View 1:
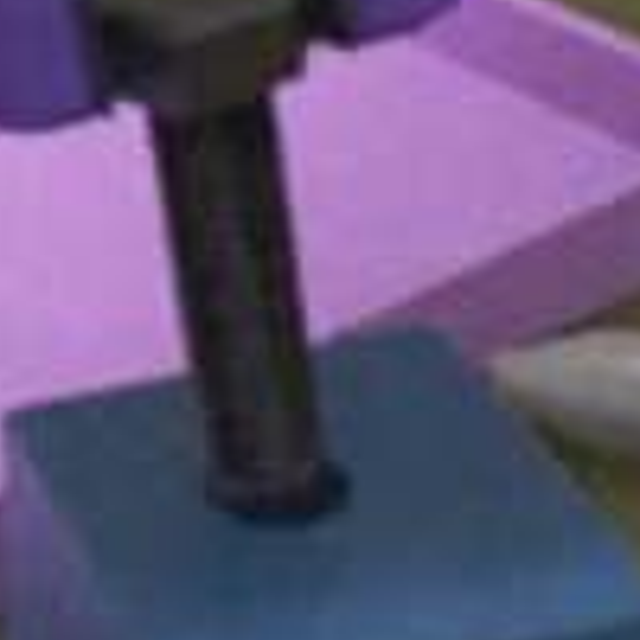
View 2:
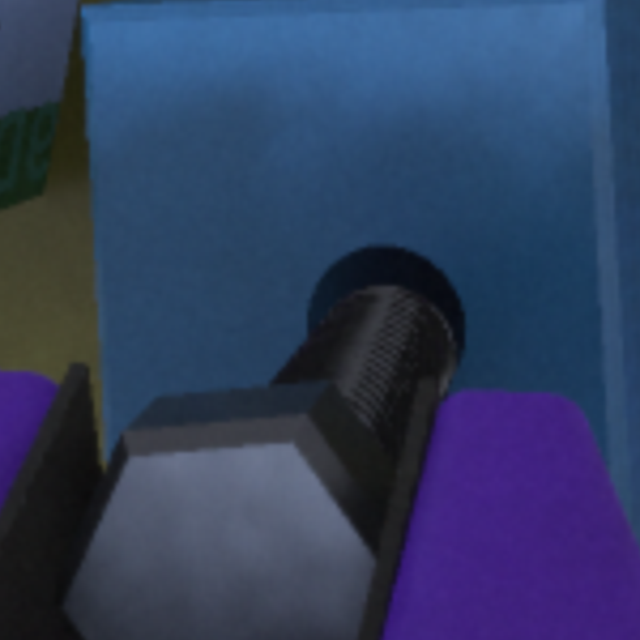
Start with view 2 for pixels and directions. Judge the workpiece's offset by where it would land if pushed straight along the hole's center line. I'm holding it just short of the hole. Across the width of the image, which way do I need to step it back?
To the left.
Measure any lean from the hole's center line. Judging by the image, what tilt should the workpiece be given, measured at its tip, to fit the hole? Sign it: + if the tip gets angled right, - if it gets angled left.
8°
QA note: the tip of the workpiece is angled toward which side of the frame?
Left
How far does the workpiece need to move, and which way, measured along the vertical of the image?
1 mm toward the top
